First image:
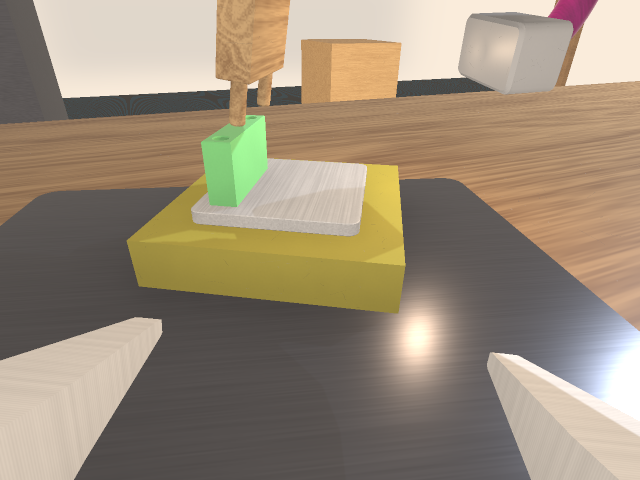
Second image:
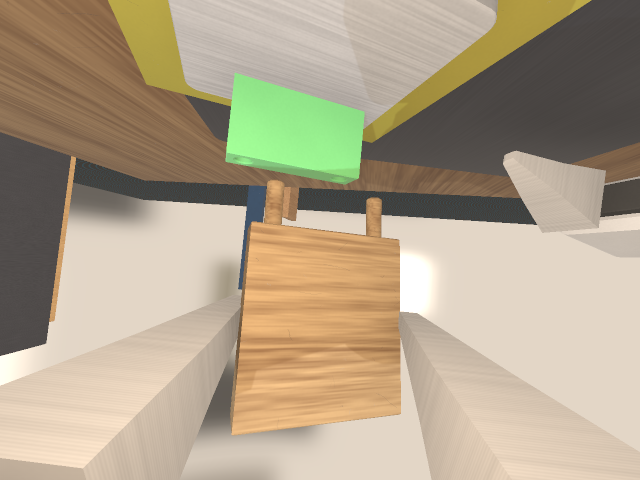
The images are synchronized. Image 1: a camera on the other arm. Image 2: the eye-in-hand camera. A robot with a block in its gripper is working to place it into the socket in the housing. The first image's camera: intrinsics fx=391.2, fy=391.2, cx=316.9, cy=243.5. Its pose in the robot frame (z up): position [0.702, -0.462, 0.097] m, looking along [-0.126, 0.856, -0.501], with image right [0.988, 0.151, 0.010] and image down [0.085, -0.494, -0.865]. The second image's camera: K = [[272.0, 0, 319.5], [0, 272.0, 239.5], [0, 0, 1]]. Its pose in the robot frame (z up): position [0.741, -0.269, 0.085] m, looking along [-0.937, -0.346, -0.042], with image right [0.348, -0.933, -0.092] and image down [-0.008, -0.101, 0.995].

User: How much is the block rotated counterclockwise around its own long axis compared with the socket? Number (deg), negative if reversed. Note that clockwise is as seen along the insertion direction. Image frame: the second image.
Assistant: 1
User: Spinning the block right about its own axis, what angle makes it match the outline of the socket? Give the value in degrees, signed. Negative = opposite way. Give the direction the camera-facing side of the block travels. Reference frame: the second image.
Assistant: 1
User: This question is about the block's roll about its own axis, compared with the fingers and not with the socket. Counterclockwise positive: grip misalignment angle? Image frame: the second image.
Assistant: -21°
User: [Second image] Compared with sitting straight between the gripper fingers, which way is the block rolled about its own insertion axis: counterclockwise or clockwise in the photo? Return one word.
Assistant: clockwise
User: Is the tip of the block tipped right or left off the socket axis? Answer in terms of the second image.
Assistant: left
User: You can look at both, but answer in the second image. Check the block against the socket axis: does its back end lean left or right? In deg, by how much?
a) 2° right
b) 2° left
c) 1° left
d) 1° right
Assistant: a
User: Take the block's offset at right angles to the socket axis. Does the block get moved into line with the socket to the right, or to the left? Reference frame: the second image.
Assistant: left
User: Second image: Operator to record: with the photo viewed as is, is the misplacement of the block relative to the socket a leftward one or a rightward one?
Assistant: Rightward
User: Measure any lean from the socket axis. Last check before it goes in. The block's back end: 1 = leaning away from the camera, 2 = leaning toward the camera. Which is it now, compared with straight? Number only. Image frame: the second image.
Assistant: 2
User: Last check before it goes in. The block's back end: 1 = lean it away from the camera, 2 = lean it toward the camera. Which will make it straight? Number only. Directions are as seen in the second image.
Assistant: 1
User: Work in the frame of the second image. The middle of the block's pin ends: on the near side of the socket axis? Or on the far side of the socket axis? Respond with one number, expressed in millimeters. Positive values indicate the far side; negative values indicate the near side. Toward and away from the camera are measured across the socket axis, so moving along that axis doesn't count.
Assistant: -7.1
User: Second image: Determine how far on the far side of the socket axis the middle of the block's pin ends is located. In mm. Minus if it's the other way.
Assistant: -7.1
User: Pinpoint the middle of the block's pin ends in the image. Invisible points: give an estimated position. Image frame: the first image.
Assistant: (251, 114)
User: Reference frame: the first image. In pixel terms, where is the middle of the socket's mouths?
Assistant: (236, 126)
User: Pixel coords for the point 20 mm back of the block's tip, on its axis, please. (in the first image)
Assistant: (255, 60)
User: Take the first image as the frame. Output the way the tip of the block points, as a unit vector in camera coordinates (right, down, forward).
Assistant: [-0.16, 0.85, 0.51]
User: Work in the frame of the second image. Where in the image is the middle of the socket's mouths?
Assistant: (294, 170)
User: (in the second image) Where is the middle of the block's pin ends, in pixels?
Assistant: (328, 191)
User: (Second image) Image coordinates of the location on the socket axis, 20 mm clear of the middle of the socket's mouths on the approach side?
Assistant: (288, 222)
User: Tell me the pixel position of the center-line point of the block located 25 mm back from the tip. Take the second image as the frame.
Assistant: (325, 260)
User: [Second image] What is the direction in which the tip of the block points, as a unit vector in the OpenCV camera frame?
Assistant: [0.05, -0.98, 0.18]
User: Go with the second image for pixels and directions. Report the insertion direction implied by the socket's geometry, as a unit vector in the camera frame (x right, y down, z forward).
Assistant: [0.09, -0.99, 0.04]
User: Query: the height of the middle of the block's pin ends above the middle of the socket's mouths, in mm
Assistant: 8.1
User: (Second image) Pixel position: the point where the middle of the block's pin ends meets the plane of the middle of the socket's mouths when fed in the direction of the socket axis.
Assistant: (330, 169)
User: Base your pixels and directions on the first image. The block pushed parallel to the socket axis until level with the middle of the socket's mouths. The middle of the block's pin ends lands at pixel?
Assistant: (252, 134)
